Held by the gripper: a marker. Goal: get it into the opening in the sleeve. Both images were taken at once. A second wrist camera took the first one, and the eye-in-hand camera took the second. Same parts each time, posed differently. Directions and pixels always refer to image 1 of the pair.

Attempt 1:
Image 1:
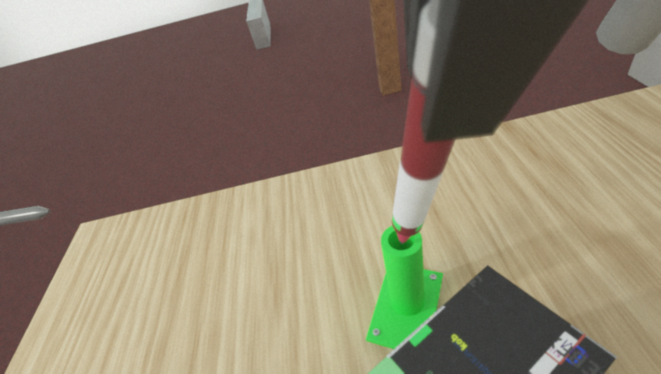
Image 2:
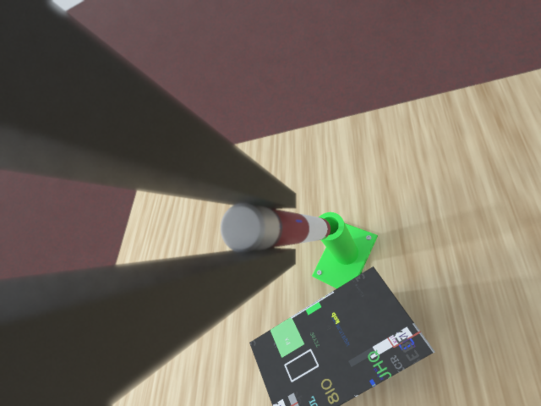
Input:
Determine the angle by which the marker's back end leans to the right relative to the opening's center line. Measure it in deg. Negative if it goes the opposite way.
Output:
6
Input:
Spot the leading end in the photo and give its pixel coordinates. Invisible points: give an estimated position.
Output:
(401, 242)
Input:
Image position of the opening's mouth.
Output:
(401, 239)

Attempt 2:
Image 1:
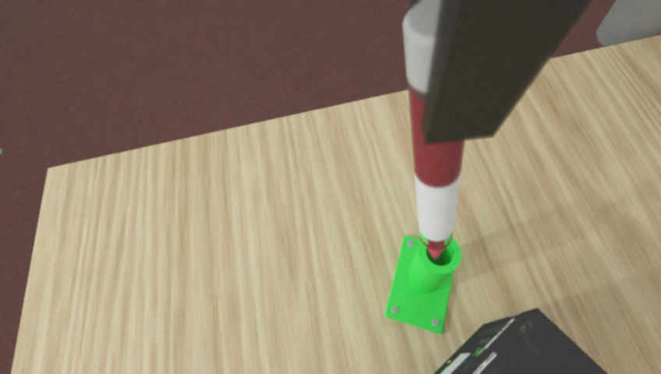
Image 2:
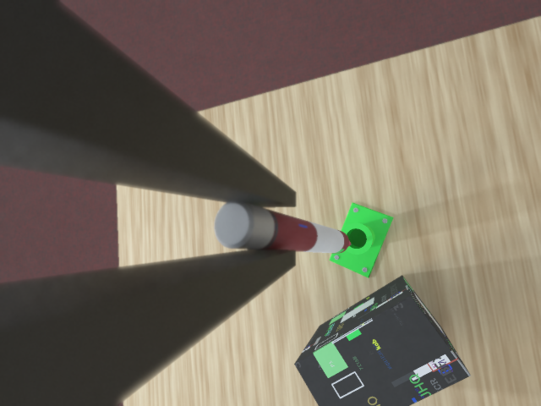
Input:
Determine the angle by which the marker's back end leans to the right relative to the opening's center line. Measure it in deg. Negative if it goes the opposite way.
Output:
-8
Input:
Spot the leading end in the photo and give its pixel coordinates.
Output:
(435, 258)
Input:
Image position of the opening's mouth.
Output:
(439, 252)

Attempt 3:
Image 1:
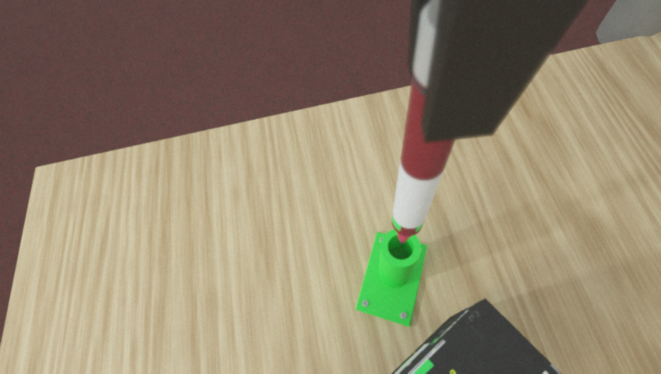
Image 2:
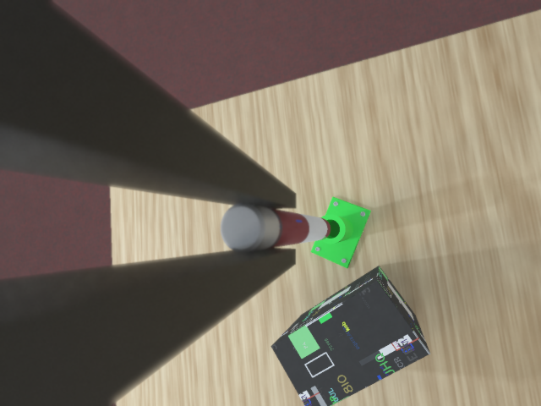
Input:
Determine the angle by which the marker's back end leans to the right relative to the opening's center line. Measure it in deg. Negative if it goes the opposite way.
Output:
0
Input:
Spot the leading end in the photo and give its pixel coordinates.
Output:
(401, 242)
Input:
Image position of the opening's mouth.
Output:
(400, 247)

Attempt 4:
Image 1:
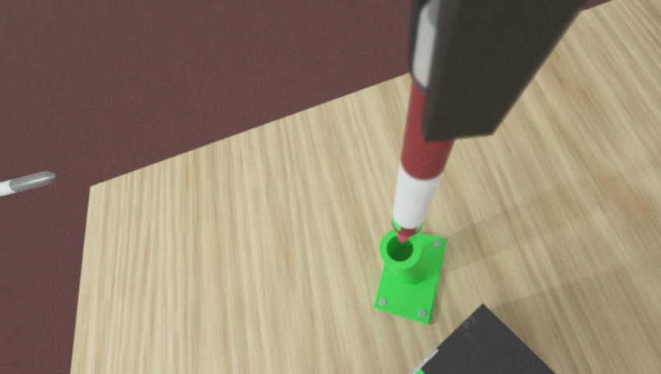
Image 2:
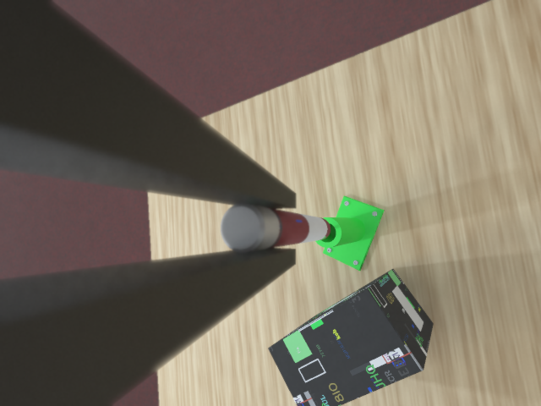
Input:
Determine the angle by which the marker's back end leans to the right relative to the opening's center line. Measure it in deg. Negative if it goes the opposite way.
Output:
11
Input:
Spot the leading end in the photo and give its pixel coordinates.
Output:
(401, 242)
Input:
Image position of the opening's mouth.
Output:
(399, 248)

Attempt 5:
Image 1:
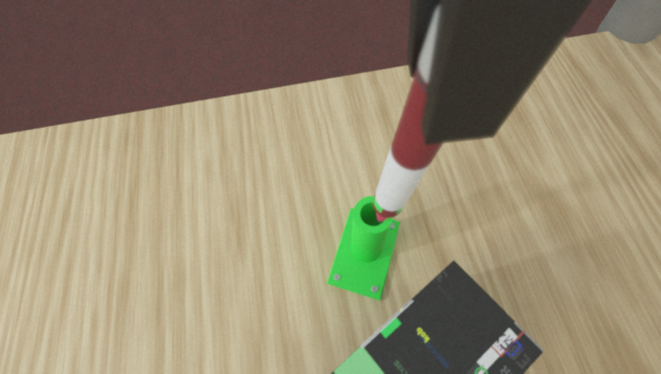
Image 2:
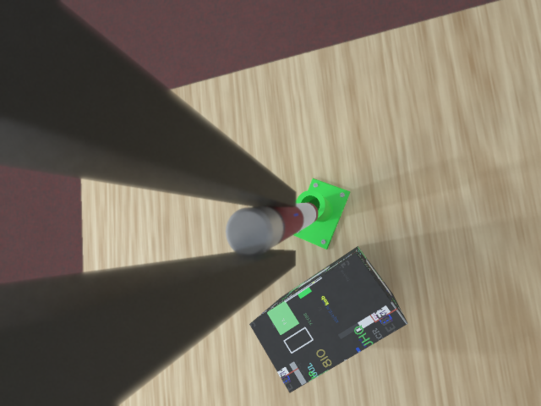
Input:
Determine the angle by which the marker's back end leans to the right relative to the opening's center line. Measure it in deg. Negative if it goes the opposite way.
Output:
3
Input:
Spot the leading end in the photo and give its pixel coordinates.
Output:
(379, 221)
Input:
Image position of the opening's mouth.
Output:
(372, 214)
